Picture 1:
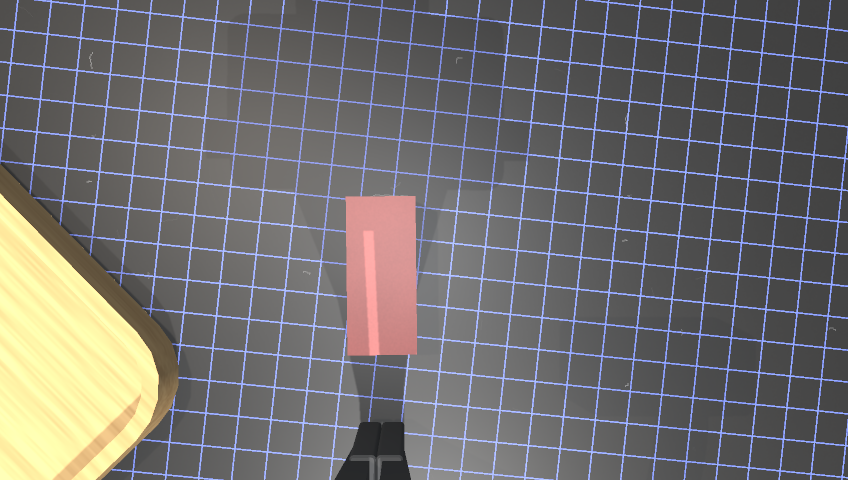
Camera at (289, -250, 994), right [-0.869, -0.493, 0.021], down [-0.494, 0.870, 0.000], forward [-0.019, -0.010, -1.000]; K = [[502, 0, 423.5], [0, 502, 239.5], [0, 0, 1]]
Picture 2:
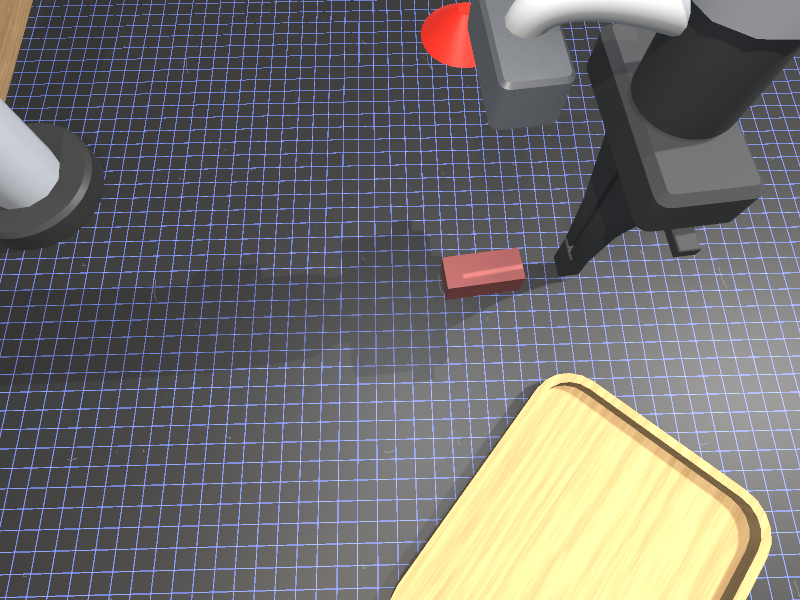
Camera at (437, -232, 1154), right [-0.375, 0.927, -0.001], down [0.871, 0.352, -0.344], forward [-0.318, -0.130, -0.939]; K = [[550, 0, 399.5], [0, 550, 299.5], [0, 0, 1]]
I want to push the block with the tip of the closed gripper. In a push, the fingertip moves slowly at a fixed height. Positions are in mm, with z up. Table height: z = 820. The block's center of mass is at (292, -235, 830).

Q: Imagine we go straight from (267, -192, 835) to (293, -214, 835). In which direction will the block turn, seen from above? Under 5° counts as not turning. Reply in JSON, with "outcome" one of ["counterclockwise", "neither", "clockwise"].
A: {"outcome": "clockwise"}
